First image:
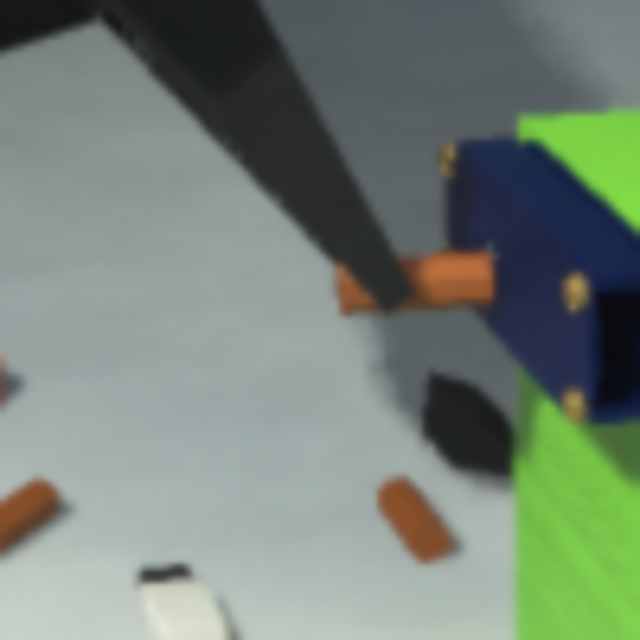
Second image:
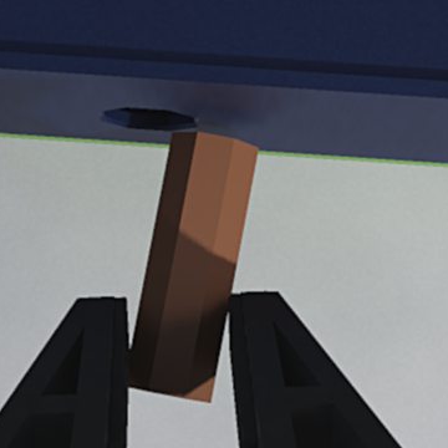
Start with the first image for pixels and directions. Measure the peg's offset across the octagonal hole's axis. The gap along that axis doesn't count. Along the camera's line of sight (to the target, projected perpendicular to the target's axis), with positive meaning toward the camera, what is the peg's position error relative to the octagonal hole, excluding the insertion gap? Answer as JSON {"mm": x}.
{"mm": 7}

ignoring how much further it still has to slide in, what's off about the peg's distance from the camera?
it's too close

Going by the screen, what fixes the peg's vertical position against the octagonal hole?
Bring it higher

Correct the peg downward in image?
No

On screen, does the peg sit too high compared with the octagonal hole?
No

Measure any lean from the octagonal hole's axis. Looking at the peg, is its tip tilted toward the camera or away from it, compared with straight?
toward

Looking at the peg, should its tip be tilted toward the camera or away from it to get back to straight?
away
